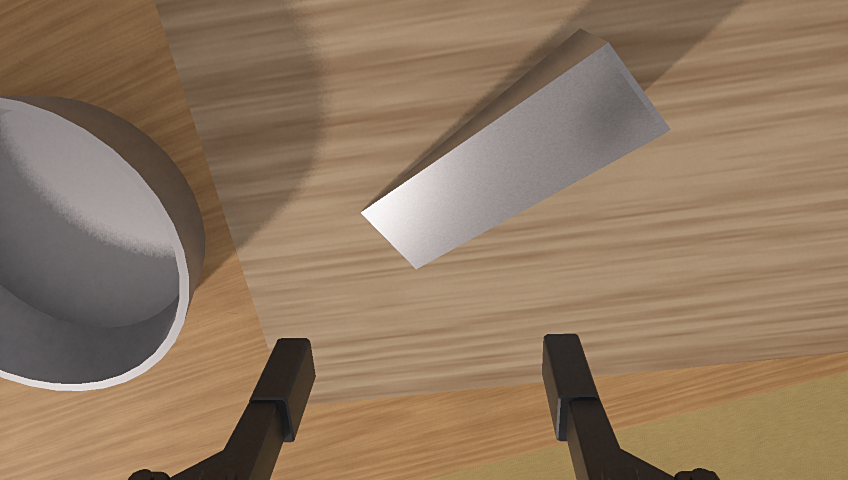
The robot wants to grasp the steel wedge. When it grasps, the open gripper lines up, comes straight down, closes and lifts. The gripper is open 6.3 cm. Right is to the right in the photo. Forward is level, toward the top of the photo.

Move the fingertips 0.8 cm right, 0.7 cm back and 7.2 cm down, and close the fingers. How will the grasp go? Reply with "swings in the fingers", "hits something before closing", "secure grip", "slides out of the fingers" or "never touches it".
never touches it

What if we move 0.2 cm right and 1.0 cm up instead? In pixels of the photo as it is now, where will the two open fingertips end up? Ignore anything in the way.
(312, 380) and (554, 377)
